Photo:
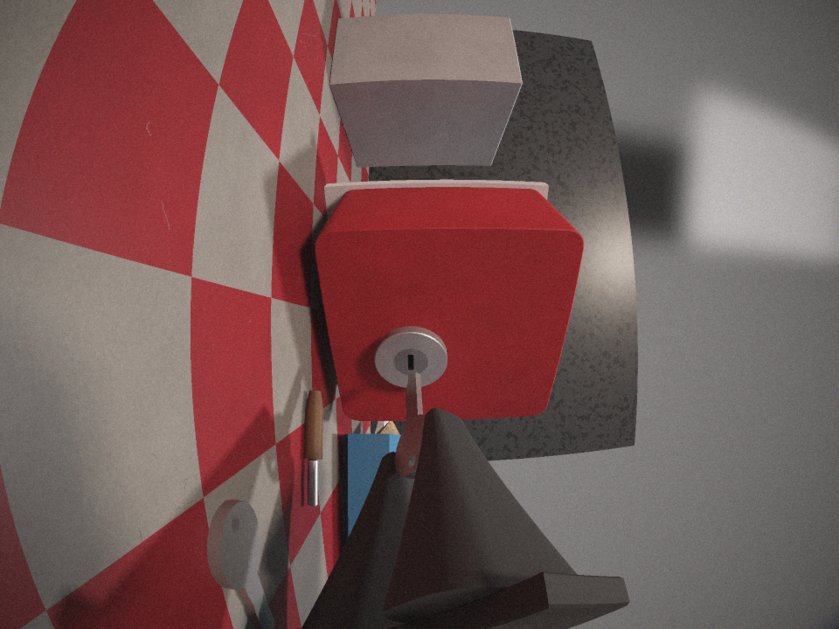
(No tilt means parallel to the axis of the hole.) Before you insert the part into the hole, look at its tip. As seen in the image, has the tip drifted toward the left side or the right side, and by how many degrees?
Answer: The left side, 2.1 degrees
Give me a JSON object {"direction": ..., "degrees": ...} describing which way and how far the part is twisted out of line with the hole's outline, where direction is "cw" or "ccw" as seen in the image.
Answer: {"direction": "cw", "degrees": 33.4}
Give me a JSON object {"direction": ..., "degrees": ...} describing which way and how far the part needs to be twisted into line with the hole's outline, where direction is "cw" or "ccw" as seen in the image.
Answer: {"direction": "ccw", "degrees": 33.4}
